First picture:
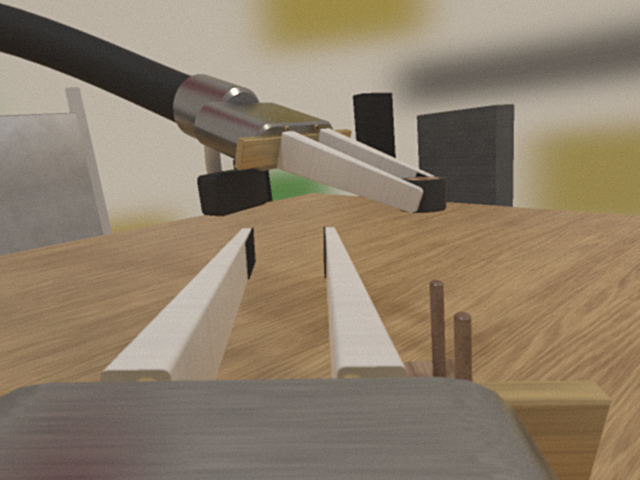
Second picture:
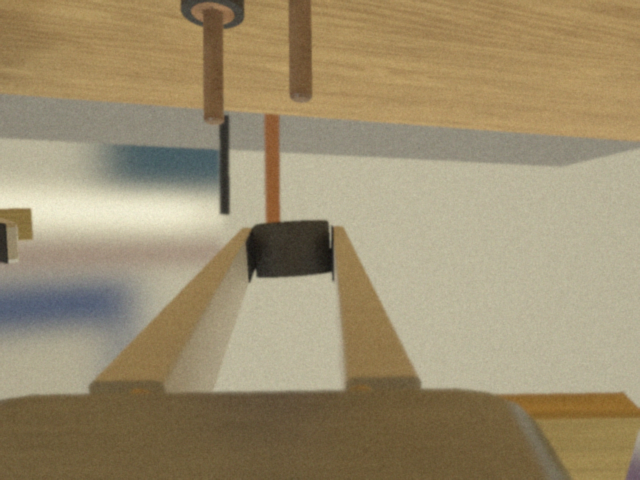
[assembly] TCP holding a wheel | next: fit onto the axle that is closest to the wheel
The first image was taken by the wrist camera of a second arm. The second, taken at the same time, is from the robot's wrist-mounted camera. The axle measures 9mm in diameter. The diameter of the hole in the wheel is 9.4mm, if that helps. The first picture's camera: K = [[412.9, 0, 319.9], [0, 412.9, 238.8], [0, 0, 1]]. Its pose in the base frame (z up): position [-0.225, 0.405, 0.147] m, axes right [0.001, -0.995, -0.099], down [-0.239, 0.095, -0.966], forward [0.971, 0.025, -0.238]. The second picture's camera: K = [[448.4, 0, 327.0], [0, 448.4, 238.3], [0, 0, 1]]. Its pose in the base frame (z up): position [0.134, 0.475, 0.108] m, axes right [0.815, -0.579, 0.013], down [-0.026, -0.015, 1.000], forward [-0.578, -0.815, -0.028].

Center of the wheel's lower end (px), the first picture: (422, 209)
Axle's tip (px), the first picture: (436, 281)
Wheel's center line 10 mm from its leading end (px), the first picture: (422, 193)
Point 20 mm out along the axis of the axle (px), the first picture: (435, 252)
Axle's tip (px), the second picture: (300, 99)
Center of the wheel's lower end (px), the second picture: (291, 222)
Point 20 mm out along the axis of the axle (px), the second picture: (301, 151)
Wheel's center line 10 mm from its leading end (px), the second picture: (292, 249)
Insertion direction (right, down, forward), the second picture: [-0.01, -1.00, 0.03]
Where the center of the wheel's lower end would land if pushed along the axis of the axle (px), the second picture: (289, 94)
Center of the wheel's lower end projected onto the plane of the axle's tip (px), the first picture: (425, 282)
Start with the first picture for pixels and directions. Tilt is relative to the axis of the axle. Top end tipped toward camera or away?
away
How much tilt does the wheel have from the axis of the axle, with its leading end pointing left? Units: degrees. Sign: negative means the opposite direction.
2.1
